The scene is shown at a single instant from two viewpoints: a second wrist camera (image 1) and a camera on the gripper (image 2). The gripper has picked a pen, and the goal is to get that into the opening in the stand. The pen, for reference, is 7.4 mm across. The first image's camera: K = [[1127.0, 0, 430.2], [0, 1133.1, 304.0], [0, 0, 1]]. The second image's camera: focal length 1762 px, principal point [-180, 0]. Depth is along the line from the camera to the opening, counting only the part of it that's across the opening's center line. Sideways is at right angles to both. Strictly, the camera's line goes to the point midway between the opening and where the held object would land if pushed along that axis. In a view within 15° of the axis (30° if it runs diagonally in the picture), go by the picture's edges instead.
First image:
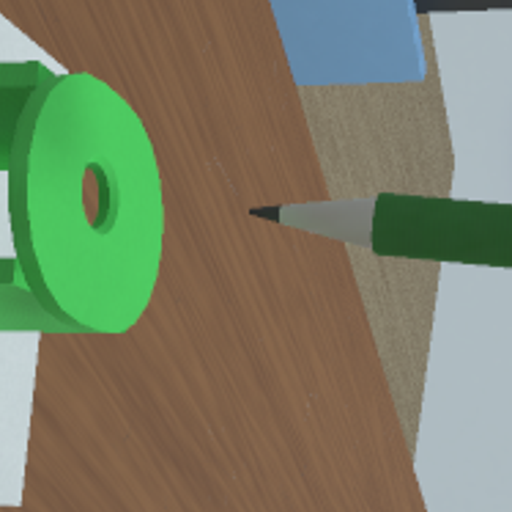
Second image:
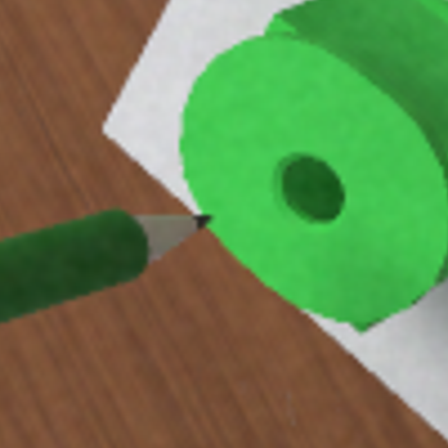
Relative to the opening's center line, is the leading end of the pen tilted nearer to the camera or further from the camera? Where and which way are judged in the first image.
nearer

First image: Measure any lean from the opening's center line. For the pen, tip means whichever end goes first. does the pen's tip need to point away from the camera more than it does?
yes

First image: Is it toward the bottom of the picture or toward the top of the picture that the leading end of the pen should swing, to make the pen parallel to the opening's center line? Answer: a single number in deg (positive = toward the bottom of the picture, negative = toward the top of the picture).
6

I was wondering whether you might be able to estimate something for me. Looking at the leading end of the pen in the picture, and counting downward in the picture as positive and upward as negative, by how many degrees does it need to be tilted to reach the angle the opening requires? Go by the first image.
+6°

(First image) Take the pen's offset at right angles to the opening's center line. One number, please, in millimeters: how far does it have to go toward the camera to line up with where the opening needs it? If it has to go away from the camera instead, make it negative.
+1.3 mm

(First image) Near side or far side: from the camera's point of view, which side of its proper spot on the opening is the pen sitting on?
Far side

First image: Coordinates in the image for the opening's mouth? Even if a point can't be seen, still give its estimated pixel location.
[100, 195]

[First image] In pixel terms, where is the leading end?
[250, 211]

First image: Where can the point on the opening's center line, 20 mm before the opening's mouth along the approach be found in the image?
[257, 192]

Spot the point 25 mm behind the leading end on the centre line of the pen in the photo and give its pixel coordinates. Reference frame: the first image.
[455, 231]

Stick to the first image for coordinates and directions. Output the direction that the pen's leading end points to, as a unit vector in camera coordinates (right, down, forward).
[-0.99, -0.10, 0.13]

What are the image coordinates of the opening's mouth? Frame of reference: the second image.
[308, 192]

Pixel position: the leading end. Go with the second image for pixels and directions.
[210, 217]

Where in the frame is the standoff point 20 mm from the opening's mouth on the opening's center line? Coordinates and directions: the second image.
[208, 245]

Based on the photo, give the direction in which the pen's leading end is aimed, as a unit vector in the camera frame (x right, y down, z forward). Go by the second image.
[0.73, -0.09, 0.68]

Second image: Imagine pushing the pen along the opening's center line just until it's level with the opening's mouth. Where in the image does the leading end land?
[302, 170]

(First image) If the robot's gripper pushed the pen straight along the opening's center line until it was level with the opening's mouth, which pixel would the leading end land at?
[106, 213]
